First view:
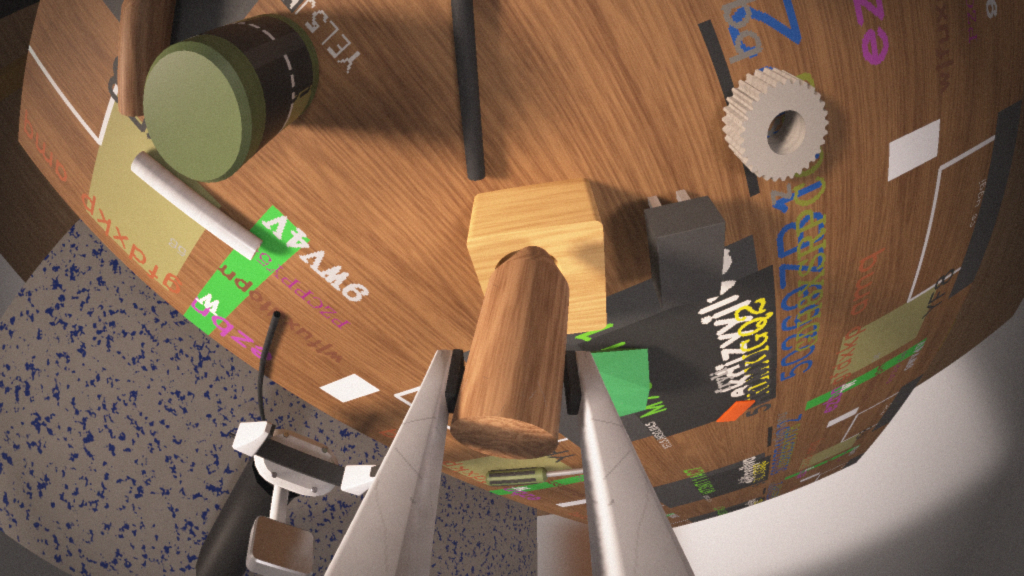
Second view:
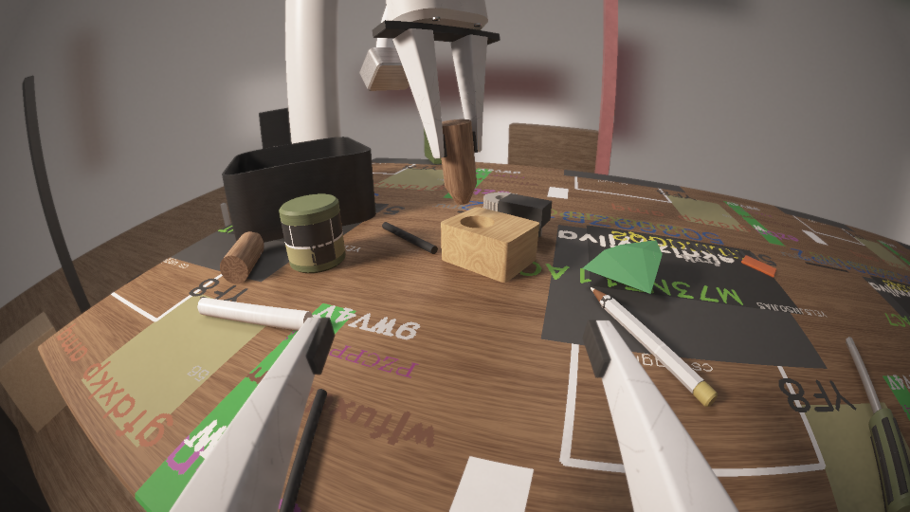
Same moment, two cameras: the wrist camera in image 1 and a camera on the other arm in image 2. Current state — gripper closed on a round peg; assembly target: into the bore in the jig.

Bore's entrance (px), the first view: [528, 275]
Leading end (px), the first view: [533, 258]
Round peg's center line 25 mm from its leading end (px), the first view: [523, 322]
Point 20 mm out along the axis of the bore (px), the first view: [529, 319]
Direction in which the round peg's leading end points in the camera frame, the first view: [0.15, -0.70, 0.70]
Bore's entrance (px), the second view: [477, 221]
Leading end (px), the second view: [462, 201]
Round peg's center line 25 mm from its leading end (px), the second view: [459, 168]
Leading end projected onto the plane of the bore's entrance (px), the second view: [462, 215]
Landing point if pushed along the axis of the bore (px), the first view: [532, 238]

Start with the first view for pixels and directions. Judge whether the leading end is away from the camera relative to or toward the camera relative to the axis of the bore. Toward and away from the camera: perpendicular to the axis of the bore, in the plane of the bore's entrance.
Toward

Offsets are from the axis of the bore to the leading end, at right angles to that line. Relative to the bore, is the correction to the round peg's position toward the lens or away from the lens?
Away from the lens

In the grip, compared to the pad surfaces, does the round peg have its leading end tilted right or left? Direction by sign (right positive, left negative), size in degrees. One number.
8

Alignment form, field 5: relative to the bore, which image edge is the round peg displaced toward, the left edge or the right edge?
Right edge

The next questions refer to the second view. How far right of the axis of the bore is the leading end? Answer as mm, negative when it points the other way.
-10.3

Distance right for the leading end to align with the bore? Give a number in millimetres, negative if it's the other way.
10.3
